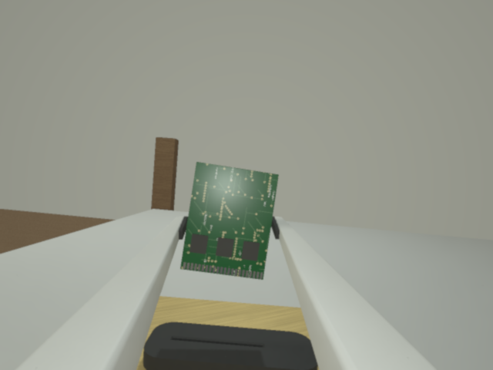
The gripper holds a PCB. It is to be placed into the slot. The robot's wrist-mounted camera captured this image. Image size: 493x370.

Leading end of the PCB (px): (222, 274)
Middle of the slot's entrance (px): (217, 341)
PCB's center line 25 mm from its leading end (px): (228, 228)
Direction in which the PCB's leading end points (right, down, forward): [-0.15, 0.99, -0.01]
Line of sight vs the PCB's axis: 73.3 degrees
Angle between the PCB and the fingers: 106.1 degrees
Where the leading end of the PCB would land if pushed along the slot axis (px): (217, 328)
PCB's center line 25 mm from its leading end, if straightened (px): (225, 228)
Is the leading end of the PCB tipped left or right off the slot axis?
Left
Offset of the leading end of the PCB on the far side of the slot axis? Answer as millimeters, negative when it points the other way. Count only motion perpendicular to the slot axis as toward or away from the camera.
+12.2
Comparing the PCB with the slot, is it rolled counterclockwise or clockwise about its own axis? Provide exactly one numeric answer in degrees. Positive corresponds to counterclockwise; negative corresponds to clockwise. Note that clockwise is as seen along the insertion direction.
+4.2
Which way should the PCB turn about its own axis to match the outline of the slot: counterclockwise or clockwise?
Clockwise
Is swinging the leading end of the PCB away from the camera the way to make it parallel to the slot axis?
Yes
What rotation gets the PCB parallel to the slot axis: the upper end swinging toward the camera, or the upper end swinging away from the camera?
Toward
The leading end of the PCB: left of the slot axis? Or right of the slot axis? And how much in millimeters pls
0.6 mm left
